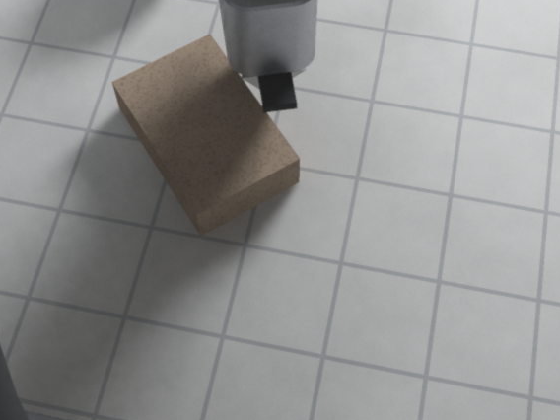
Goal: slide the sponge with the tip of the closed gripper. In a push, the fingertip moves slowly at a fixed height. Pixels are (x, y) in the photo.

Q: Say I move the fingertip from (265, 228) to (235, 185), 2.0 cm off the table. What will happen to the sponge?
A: It slides along with almost no turn.
